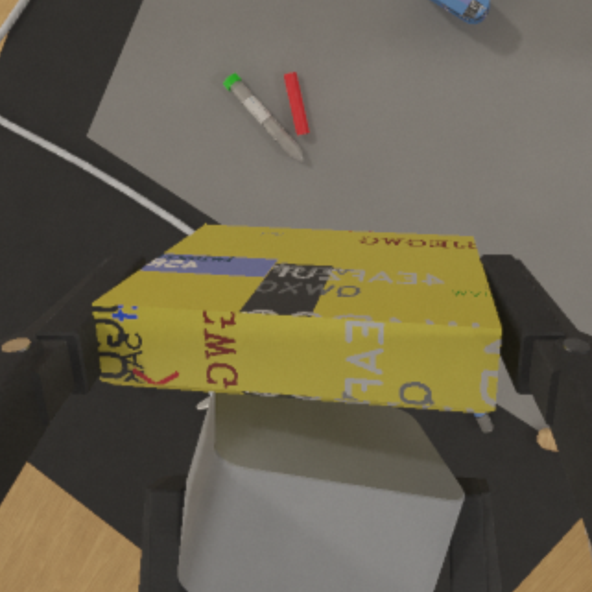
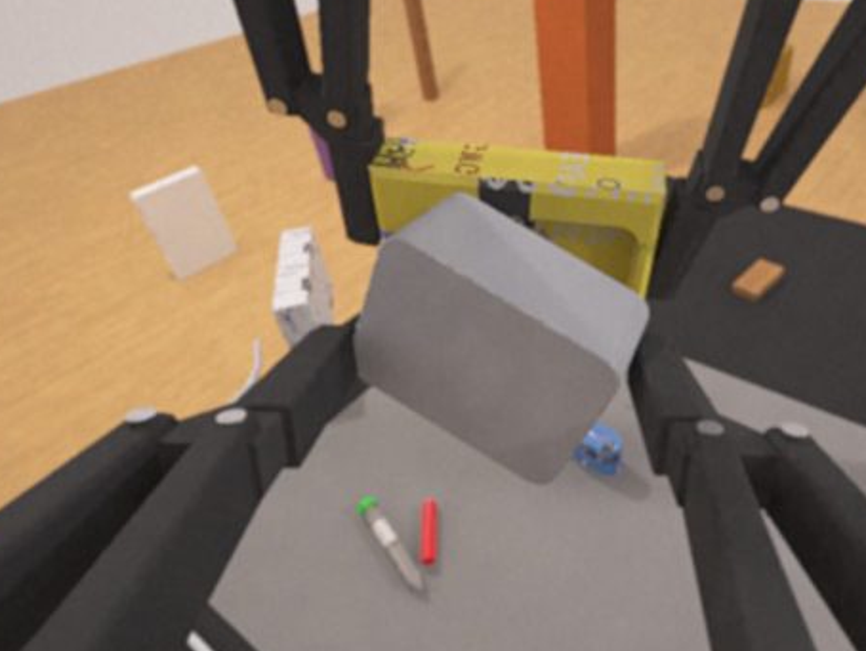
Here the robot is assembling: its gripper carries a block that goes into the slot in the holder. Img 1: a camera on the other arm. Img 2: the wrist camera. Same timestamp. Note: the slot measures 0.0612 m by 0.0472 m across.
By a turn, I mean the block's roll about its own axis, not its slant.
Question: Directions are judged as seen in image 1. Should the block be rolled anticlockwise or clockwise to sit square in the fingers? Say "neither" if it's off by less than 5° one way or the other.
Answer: Clockwise

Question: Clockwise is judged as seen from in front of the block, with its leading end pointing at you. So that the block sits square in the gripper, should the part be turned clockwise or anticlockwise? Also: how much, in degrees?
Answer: 22° clockwise

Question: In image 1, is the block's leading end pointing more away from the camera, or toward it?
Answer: Toward
